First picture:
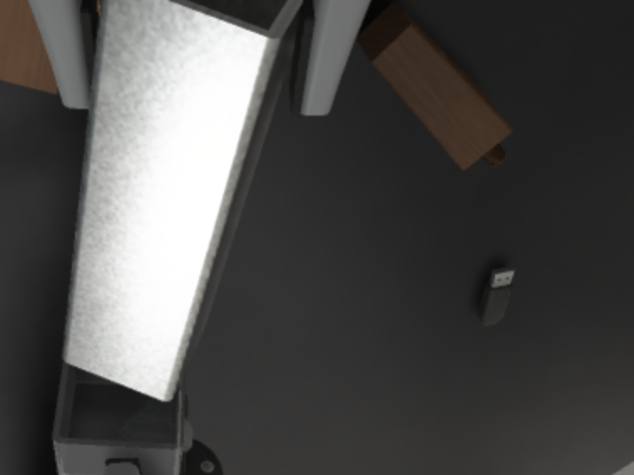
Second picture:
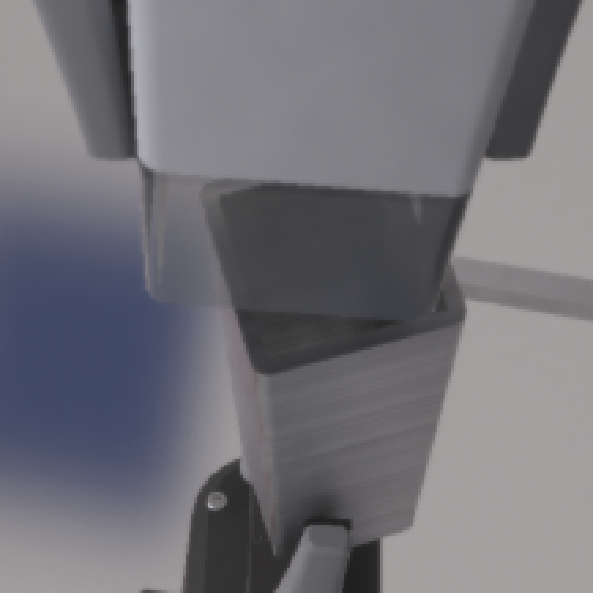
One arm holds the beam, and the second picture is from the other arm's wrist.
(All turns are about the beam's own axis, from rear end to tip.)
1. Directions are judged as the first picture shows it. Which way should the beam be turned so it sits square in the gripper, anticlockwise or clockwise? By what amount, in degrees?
17° anticlockwise

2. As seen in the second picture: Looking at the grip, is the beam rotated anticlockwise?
yes

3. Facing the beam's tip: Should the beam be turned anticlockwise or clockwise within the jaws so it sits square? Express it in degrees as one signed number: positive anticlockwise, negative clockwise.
-17

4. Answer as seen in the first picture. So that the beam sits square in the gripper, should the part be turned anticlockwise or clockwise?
anticlockwise
